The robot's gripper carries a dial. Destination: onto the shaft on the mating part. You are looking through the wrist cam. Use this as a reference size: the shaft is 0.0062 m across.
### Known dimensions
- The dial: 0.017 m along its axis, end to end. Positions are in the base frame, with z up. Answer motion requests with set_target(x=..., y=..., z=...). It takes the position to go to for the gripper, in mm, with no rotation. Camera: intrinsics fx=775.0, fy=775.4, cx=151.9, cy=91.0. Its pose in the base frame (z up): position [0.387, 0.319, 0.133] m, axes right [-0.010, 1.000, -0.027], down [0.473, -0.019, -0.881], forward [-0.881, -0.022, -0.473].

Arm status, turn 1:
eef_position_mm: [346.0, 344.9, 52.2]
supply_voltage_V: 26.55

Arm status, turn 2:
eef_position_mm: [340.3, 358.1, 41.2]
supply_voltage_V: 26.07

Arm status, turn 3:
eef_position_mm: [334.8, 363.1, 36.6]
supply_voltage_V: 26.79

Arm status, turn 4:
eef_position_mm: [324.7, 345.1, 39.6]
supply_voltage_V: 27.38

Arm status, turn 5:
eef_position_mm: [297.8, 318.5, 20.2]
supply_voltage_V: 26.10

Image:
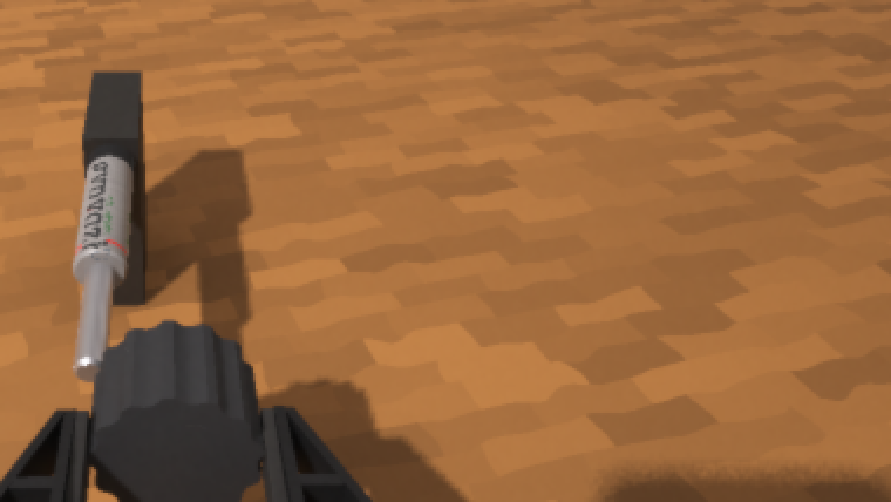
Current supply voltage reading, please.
26.10 V

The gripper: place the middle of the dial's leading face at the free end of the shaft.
set_target(x=297.2, y=303.2, z=21.7)

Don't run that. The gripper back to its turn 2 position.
set_target(x=340.3, y=358.1, z=41.2)
